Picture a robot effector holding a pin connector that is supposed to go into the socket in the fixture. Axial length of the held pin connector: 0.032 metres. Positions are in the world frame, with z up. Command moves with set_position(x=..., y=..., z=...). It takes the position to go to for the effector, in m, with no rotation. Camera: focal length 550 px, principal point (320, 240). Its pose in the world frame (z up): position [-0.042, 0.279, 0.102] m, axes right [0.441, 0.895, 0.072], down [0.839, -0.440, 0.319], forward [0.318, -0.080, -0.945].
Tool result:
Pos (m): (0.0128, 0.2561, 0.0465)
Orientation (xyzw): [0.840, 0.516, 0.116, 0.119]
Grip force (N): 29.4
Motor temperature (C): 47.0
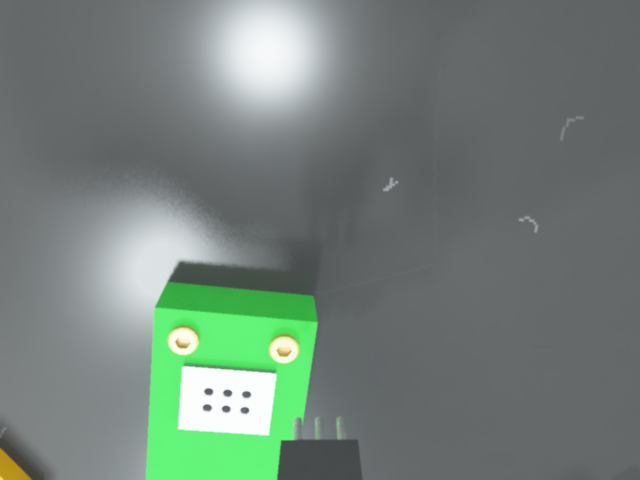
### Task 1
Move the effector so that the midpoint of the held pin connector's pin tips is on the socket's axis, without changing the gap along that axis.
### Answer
set_position(x=0.0078, y=0.2403, z=0.0465)
